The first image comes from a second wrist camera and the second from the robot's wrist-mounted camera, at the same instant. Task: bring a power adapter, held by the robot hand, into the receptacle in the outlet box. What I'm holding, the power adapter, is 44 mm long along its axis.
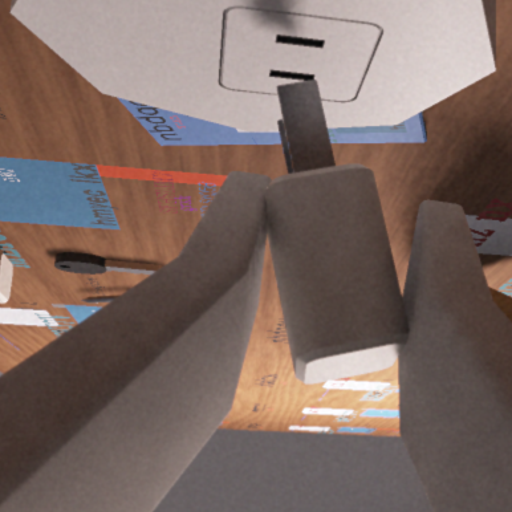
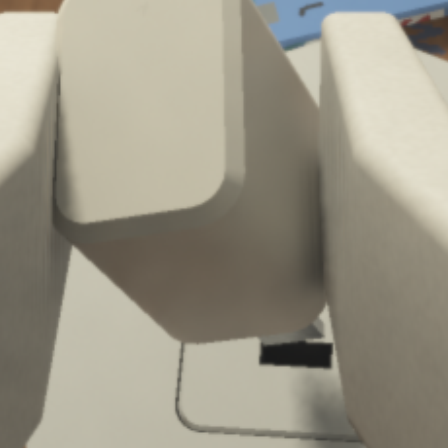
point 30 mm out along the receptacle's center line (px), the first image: [285, 235]
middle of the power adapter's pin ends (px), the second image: [292, 275]
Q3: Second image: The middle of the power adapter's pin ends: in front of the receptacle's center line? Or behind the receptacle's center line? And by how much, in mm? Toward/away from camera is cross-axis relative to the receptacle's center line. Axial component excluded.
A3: 0.8 mm in front
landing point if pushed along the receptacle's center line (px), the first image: [298, 57]
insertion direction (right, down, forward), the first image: [0.03, -0.97, 0.24]
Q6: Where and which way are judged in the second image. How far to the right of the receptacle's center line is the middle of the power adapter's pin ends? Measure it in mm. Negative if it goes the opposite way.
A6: -0.5
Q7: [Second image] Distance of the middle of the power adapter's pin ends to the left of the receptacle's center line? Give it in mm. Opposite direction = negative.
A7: 0.5
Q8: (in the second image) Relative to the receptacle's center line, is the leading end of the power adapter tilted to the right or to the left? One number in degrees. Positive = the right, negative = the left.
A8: 14
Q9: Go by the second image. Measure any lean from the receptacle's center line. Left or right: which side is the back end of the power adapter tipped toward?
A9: Left
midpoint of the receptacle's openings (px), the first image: [295, 59]
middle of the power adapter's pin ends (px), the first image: [296, 101]
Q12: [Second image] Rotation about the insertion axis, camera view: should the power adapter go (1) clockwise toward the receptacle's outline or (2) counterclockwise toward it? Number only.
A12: 1
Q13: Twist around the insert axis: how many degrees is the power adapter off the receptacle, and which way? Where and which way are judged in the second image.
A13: 5°, counterclockwise
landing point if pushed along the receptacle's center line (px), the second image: [295, 304]
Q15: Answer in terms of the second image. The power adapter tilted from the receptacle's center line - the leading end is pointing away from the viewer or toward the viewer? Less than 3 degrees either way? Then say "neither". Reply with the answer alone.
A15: neither
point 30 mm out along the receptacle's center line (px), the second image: [286, 170]
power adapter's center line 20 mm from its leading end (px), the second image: [231, 200]
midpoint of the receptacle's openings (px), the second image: [299, 296]
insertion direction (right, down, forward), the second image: [0.09, 0.58, 0.81]
